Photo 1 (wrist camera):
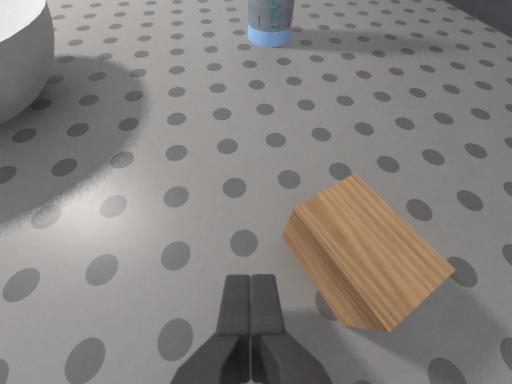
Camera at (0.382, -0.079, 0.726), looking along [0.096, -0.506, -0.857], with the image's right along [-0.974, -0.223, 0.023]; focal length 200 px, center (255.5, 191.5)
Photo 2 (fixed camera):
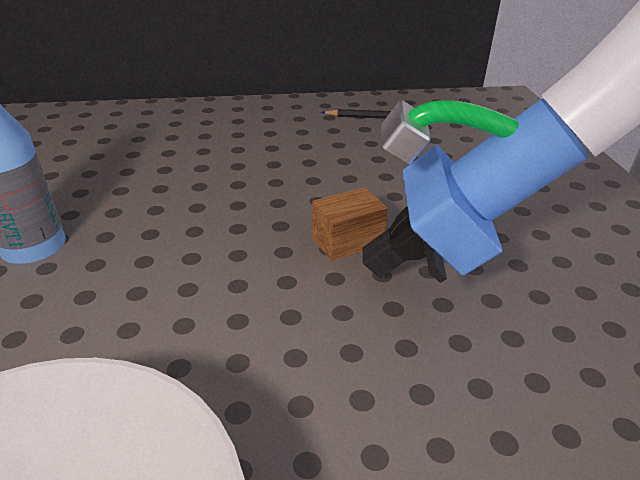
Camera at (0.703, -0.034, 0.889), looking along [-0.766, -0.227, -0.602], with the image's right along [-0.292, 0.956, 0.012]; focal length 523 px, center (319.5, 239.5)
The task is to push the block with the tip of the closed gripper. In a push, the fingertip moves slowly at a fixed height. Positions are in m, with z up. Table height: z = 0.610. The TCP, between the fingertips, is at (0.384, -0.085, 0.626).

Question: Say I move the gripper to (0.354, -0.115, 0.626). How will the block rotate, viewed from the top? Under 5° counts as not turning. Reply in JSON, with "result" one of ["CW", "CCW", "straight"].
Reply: {"result": "CW"}
